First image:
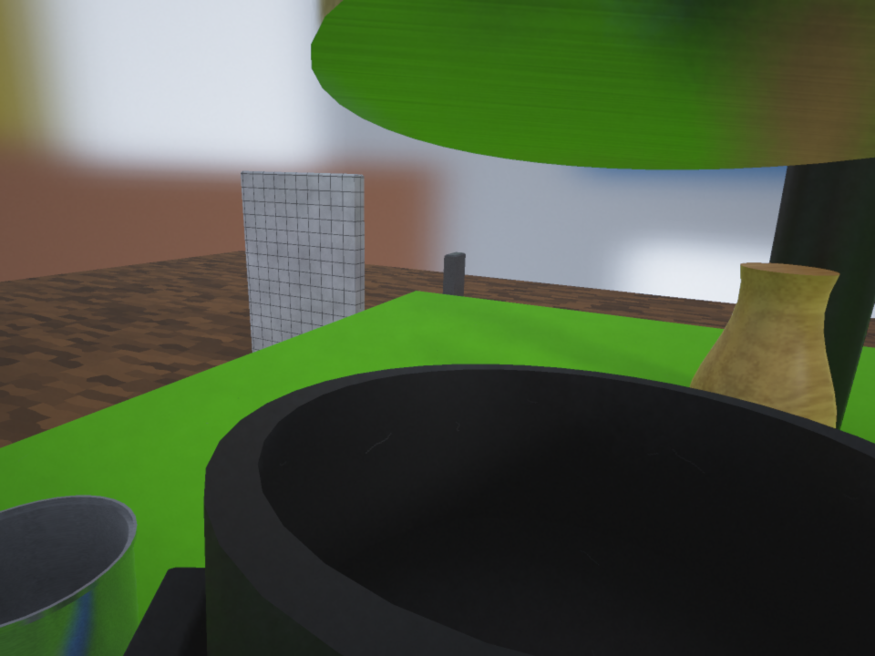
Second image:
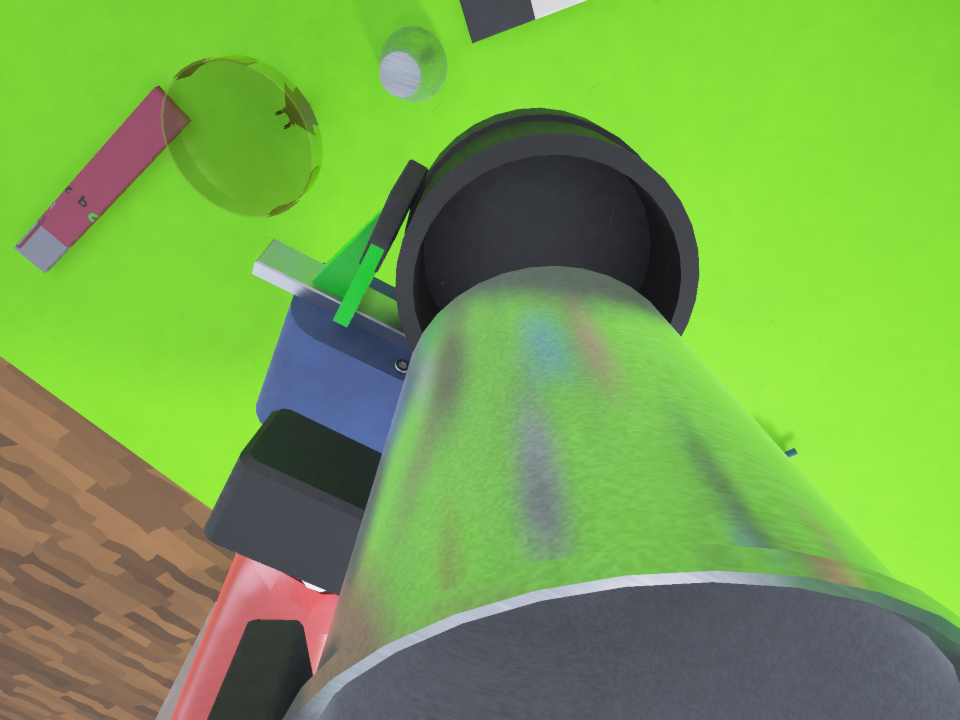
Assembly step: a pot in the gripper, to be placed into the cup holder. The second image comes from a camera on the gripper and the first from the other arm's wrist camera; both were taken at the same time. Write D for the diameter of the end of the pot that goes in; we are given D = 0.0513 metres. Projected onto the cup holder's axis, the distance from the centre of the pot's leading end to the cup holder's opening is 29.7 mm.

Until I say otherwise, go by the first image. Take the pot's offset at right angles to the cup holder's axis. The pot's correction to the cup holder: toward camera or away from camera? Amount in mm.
Away from camera, 8 mm.

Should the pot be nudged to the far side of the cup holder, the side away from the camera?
Yes

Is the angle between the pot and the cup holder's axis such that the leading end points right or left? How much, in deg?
Left, 2°

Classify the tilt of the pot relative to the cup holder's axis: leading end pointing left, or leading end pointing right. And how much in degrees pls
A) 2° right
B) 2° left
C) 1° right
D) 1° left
B

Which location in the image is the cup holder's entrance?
(569, 438)

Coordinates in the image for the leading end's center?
(652, 113)

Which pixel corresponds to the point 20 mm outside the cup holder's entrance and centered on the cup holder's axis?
(586, 241)

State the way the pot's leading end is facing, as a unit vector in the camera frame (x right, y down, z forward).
[-0.08, 0.98, 0.16]

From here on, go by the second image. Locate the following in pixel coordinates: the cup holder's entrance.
(546, 295)

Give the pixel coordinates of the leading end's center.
(543, 396)

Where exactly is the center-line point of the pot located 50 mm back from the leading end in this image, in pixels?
(596, 651)

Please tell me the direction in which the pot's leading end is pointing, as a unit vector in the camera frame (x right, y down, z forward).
[-0.02, -0.50, 0.87]

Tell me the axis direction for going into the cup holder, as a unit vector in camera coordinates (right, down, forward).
[0.01, -0.48, 0.88]

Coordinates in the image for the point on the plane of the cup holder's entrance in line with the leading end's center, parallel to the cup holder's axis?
(531, 328)

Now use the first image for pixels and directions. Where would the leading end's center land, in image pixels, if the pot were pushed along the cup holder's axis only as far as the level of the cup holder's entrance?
(614, 476)

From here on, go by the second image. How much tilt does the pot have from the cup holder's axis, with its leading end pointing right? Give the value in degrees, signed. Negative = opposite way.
-1
